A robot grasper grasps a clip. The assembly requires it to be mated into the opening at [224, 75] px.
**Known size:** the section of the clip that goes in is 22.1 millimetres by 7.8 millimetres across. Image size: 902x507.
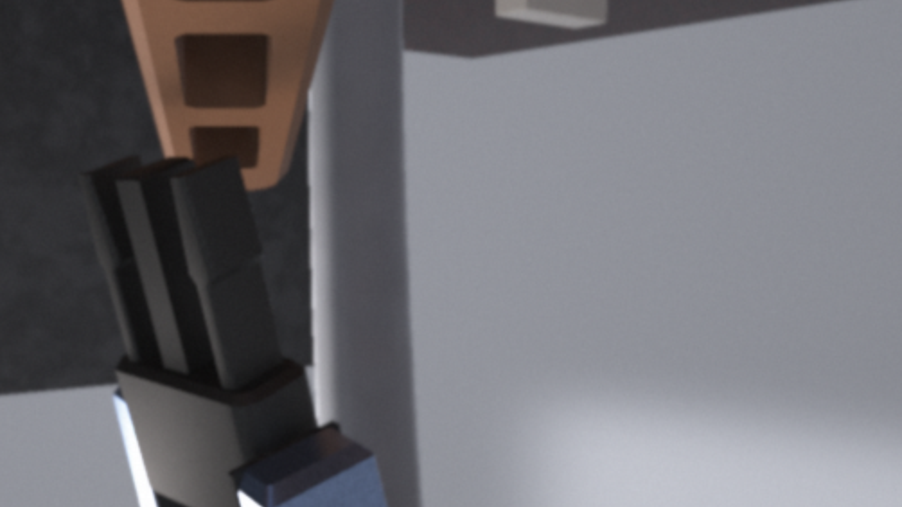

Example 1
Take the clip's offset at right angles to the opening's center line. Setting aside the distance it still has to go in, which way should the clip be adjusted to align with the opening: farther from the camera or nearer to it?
Nearer
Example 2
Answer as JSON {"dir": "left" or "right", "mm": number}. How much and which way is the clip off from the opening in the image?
{"dir": "left", "mm": 7.5}
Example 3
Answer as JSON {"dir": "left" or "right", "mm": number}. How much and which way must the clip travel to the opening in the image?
{"dir": "right", "mm": 7.5}
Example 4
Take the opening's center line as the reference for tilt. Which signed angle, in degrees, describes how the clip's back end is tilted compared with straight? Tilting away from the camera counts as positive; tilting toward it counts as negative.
+24°
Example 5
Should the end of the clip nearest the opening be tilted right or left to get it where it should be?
right
